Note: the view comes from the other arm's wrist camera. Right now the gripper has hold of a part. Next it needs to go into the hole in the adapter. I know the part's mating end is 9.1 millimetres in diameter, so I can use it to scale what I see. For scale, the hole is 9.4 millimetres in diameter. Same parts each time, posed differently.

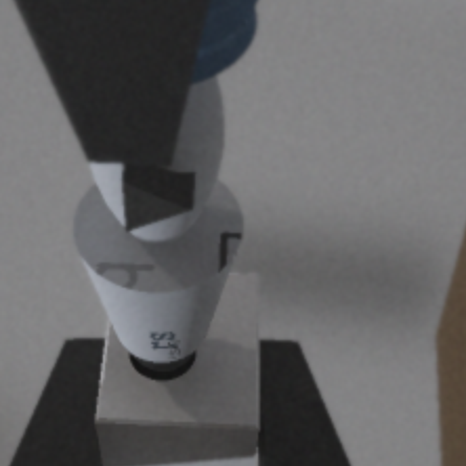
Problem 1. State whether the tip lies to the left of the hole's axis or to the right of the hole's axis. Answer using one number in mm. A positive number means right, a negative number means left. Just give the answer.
0.1
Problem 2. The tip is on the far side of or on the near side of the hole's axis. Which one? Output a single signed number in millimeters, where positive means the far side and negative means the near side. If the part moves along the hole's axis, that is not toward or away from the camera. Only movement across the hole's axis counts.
0.0
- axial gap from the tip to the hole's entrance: 0.2 mm

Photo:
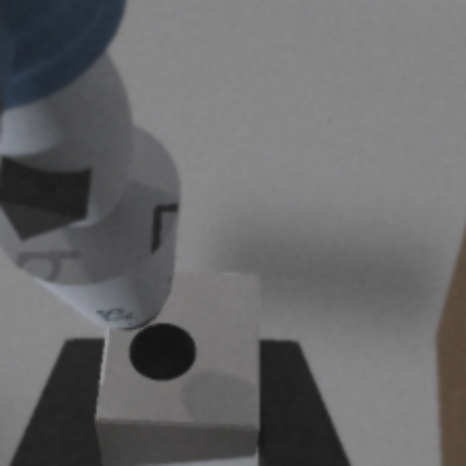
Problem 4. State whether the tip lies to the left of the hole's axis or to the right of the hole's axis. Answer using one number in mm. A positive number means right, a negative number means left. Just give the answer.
-3.6
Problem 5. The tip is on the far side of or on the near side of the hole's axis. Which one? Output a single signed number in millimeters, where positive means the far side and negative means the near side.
0.4
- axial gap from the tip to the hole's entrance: 11.4 mm

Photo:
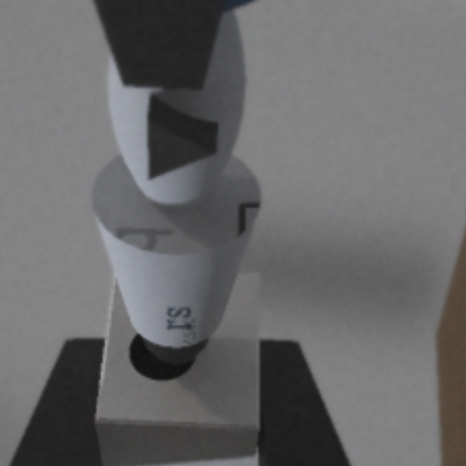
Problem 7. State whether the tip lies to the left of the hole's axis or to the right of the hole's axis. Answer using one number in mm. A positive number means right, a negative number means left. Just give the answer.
1.9
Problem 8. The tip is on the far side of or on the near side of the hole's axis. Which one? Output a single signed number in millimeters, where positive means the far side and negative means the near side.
-0.2
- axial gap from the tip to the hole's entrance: 1.9 mm

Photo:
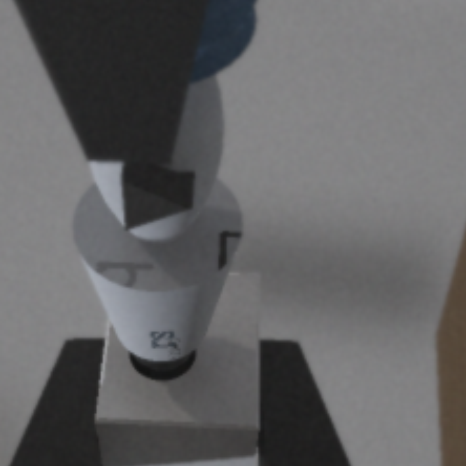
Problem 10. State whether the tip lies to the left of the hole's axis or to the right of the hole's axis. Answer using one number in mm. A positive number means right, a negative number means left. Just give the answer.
0.0
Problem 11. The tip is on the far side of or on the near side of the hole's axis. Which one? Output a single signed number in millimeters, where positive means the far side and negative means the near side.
0.1
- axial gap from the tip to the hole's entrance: 0.2 mm

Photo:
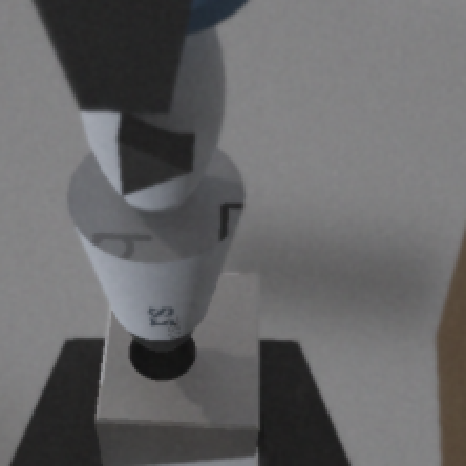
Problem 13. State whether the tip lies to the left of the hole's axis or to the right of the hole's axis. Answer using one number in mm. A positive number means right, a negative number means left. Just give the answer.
0.0
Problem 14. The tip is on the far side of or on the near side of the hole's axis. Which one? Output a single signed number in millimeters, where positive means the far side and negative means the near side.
0.0
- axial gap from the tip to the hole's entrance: 5.4 mm

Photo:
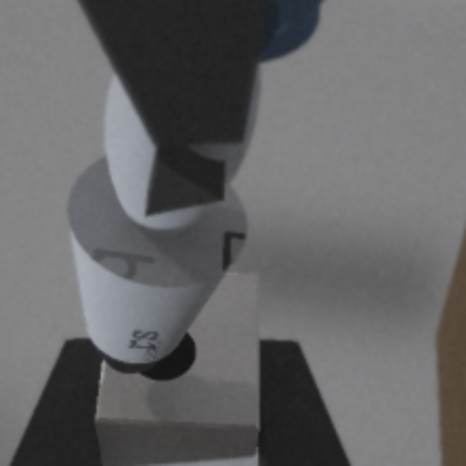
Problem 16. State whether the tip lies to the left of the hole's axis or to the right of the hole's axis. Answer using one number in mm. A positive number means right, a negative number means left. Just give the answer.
-4.7
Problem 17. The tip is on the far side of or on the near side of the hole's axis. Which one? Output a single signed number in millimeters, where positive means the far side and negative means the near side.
-3.4
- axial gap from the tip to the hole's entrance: 6.0 mm

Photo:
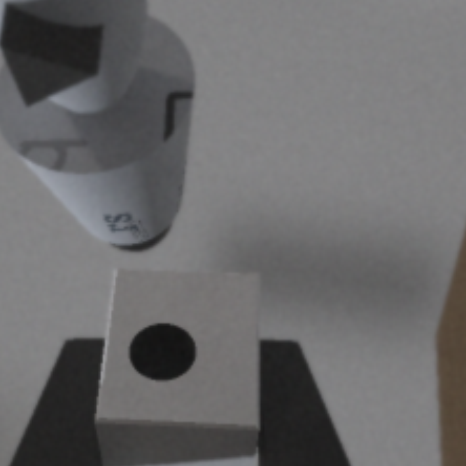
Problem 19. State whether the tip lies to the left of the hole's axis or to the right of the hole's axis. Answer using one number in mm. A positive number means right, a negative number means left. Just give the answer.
-2.2
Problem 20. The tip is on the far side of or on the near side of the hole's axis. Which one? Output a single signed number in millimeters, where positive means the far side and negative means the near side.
4.4
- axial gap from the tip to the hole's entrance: 22.0 mm

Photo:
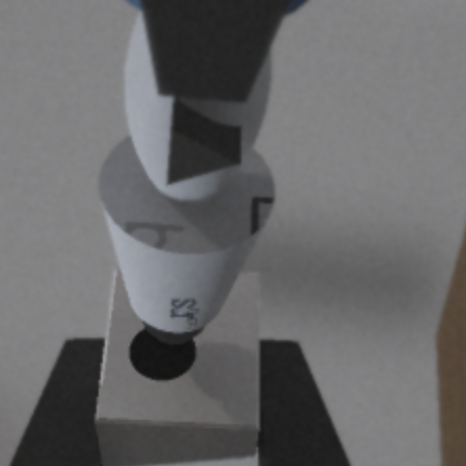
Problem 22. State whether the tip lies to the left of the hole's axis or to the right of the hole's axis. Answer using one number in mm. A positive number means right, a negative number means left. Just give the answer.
1.6
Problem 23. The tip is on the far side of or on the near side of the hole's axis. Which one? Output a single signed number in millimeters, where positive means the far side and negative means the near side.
1.0
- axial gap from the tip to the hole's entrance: 5.6 mm
